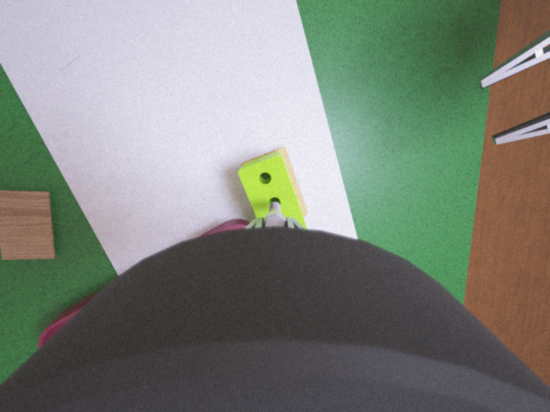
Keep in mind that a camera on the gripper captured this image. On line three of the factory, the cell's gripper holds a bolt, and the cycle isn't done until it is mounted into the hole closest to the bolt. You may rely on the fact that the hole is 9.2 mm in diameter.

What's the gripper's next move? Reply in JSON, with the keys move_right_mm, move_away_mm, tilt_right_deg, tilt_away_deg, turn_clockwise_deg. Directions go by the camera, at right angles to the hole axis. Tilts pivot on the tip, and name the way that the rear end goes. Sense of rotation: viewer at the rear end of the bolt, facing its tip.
{"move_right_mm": 0.0, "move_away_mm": -0.3, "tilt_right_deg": 0, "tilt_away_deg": 0, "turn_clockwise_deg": 0}
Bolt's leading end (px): (274, 206)
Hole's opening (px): (274, 202)
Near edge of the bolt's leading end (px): (274, 201)
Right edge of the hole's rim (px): (280, 202)
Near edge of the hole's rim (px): (274, 196)
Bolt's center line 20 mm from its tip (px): (274, 216)
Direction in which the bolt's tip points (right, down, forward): [-0.01, -0.29, 0.96]
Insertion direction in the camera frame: [0.00, -0.29, 0.96]
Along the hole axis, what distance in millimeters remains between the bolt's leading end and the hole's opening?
Unclear at this size: probably 0 to 20 mm. A closer look would settle it.
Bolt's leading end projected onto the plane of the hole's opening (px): (274, 203)
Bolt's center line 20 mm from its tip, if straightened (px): (274, 216)
